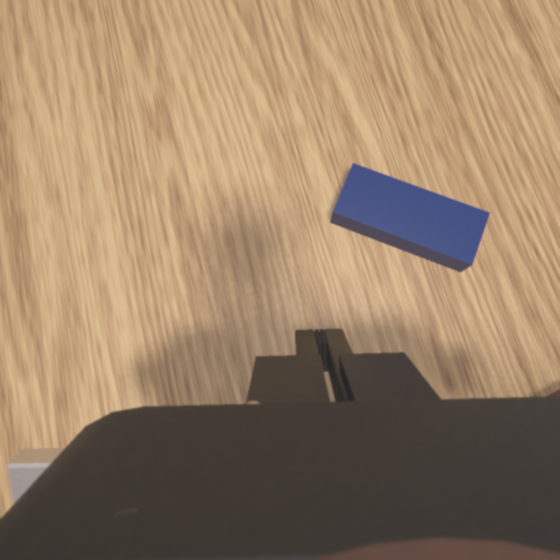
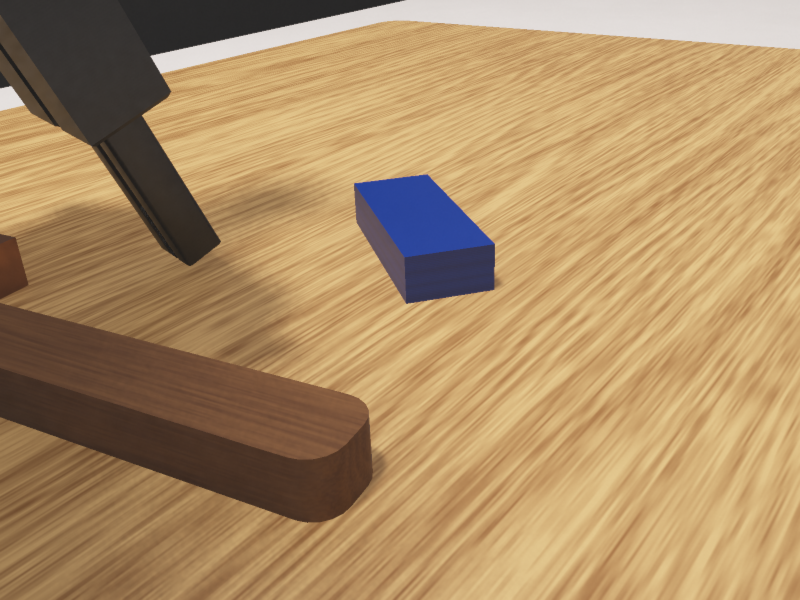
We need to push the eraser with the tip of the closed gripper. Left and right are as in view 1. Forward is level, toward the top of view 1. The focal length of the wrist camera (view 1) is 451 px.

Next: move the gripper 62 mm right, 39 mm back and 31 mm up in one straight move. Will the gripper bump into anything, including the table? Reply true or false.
false

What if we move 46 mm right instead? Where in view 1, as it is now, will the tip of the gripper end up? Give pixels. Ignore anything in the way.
[447, 342]

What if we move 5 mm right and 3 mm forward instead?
[332, 333]
